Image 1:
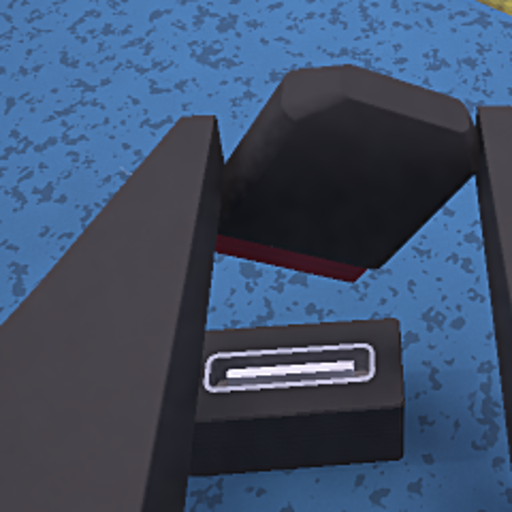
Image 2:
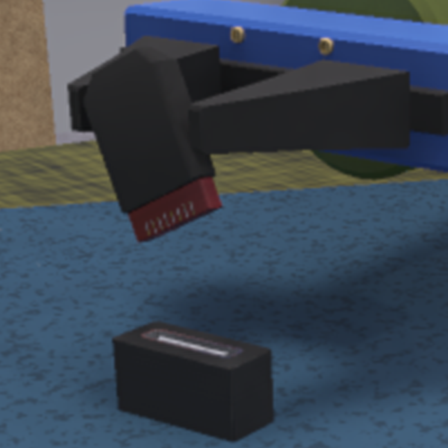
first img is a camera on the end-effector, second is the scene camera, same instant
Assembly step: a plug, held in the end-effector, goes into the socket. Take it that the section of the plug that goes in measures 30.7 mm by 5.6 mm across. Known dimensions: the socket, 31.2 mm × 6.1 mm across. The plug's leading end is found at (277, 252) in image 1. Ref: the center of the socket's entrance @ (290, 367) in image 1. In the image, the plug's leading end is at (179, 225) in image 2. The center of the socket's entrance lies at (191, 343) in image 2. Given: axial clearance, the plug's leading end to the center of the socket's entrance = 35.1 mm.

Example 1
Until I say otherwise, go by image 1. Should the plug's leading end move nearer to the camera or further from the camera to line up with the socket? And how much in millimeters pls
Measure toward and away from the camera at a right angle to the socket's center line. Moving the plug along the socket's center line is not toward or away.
nearer, 2 mm
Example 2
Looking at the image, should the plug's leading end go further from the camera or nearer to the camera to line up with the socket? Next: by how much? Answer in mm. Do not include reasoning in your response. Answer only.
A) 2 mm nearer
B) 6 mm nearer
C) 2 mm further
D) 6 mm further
A
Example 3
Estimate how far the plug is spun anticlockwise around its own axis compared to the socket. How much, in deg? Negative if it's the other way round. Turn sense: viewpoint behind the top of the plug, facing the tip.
-1
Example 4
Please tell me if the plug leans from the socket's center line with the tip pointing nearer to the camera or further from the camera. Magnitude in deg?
further, 11 deg
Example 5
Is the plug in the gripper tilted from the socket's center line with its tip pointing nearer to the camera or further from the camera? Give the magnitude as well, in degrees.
further, 11 deg
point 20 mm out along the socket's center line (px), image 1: (282, 310)
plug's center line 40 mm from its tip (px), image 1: (382, 126)
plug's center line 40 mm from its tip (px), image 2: (131, 86)
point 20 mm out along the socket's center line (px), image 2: (187, 276)
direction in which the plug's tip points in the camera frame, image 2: [0.32, 0.95, 0.05]
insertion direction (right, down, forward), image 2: [-0.04, 0.92, 0.38]
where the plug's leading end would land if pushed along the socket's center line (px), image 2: (187, 344)
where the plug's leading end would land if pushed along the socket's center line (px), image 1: (291, 358)
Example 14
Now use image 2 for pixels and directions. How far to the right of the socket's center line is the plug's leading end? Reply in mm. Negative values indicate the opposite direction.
-1
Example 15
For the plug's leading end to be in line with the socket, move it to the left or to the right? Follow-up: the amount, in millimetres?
right, 1 mm
